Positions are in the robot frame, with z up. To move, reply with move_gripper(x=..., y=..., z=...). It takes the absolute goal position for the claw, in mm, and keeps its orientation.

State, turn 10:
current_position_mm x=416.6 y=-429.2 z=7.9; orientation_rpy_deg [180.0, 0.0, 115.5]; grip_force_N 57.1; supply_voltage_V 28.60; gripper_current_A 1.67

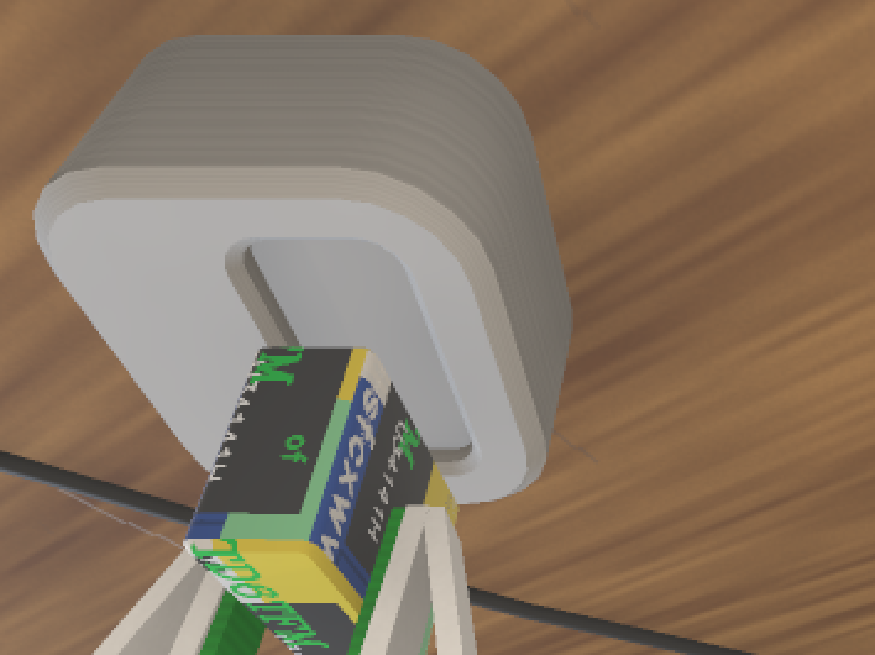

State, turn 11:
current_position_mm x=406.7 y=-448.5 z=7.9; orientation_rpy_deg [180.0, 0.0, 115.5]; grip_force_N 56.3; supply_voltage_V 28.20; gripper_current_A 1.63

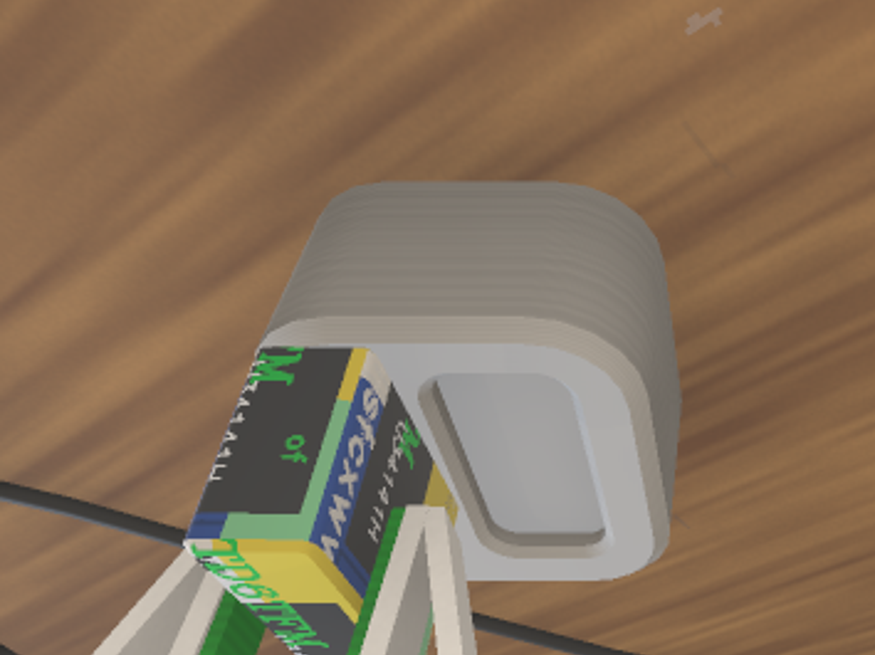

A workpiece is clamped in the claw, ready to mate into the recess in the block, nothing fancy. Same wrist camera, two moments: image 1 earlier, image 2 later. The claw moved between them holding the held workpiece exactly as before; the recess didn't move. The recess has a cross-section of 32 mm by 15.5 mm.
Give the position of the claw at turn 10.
x=416.6 y=-429.2 z=7.9
